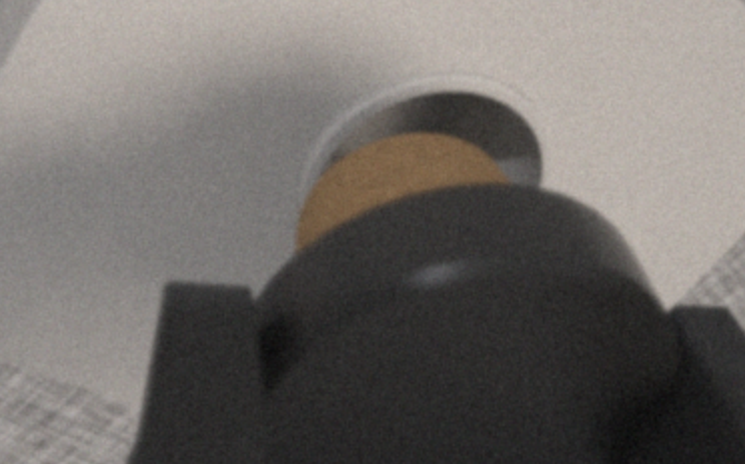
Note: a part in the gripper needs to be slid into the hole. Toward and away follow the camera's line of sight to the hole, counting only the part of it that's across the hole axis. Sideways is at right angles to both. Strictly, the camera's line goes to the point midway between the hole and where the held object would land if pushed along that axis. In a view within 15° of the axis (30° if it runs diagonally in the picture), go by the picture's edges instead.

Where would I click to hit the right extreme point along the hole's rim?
(540, 147)
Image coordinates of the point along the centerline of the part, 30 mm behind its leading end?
(465, 423)
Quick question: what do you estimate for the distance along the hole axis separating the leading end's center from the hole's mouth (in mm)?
10 mm
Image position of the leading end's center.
(406, 226)
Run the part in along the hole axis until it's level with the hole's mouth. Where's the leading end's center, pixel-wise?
(386, 177)
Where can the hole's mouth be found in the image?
(431, 194)
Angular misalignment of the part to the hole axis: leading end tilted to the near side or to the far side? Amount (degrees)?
far side, 2°
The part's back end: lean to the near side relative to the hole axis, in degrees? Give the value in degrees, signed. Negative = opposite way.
2
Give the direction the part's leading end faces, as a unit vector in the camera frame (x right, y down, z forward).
[-0.02, -0.57, 0.82]
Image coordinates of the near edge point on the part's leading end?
(369, 143)
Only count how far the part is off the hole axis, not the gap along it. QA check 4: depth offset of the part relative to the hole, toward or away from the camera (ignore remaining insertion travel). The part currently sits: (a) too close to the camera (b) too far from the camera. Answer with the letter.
a
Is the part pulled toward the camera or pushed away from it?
pulled
